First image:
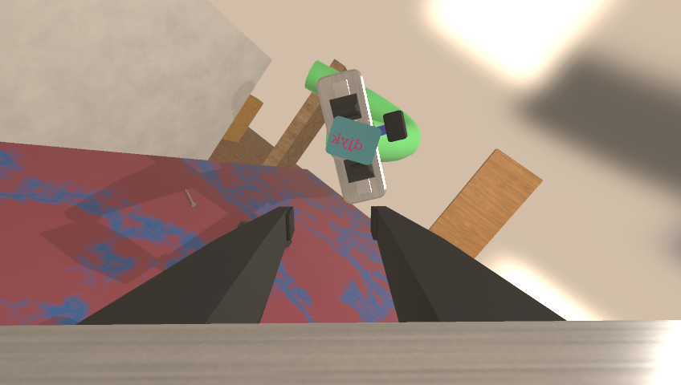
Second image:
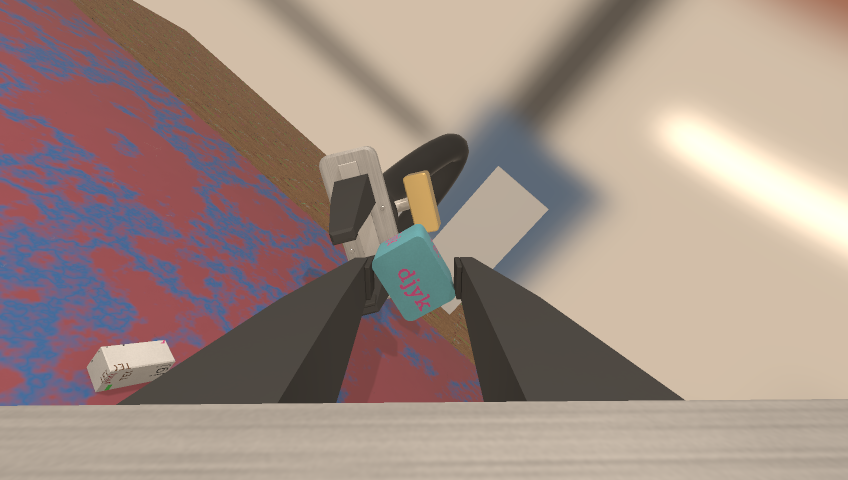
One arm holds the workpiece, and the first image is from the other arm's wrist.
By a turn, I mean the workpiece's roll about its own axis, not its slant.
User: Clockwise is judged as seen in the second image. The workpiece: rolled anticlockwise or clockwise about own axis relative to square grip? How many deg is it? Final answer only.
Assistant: 30° anticlockwise
